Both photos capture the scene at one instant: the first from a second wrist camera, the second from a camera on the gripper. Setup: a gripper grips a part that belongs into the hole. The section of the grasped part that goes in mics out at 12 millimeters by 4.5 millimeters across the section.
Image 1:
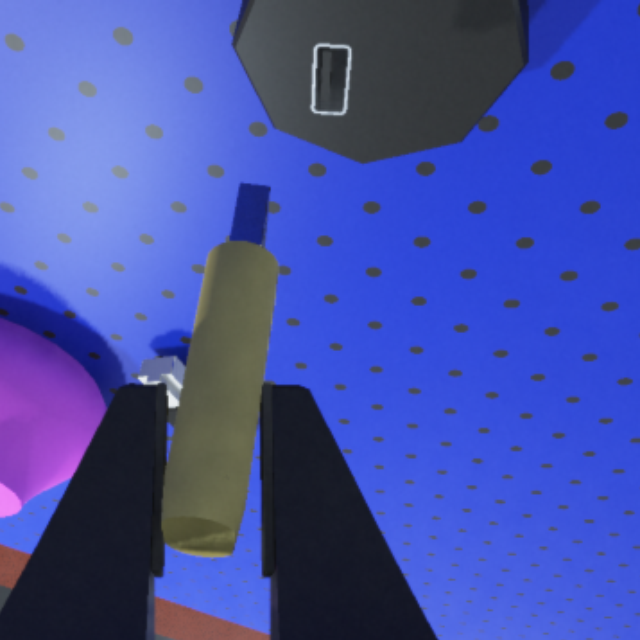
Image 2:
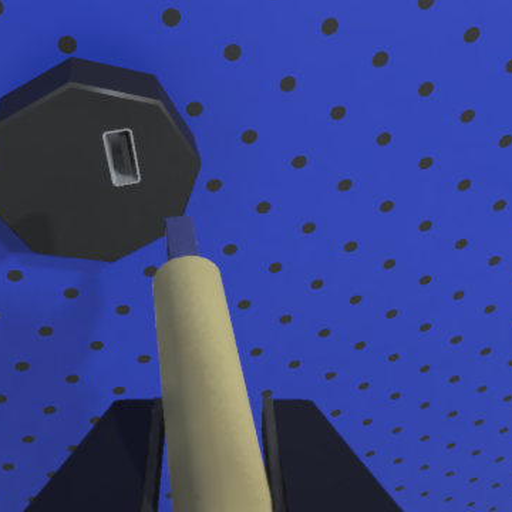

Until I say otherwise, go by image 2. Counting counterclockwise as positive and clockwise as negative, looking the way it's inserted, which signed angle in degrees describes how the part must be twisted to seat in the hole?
4.2°
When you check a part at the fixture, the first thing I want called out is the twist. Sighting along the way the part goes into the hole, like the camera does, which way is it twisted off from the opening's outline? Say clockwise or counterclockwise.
clockwise
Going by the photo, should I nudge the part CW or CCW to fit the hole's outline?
Nudge it 4.2° CCW.
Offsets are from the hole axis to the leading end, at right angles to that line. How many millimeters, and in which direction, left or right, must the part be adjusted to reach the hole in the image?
8 mm, left
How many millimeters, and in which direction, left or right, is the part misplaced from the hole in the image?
8 mm, right
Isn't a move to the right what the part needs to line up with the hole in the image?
No
